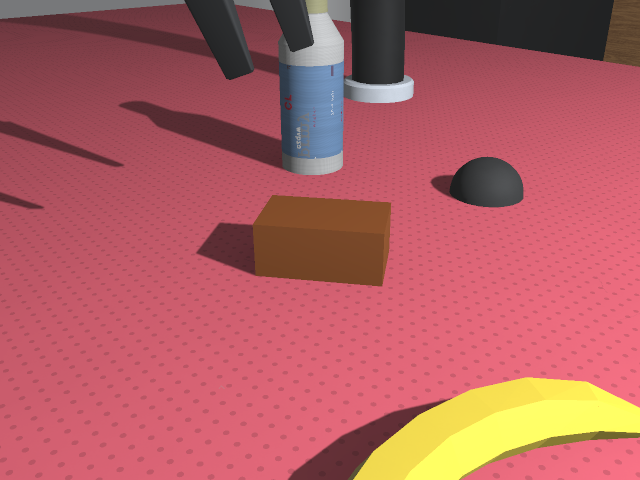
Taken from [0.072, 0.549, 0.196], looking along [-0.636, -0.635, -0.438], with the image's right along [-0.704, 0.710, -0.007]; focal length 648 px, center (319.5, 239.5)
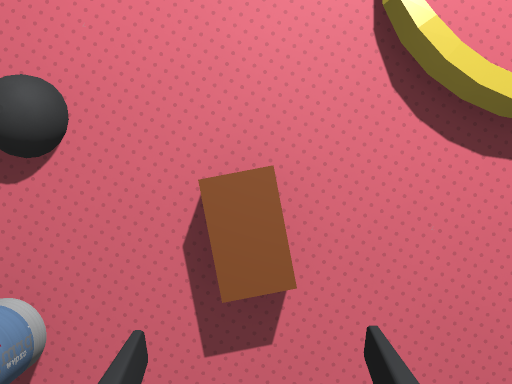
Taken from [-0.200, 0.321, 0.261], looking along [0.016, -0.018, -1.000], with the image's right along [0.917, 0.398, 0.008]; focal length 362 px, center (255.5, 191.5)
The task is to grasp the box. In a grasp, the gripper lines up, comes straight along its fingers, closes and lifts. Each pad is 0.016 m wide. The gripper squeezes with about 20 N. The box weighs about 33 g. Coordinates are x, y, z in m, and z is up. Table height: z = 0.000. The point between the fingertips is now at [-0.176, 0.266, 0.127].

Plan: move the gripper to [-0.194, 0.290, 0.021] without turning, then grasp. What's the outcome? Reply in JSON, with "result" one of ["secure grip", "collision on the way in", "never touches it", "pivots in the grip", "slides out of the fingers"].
{"result": "secure grip"}
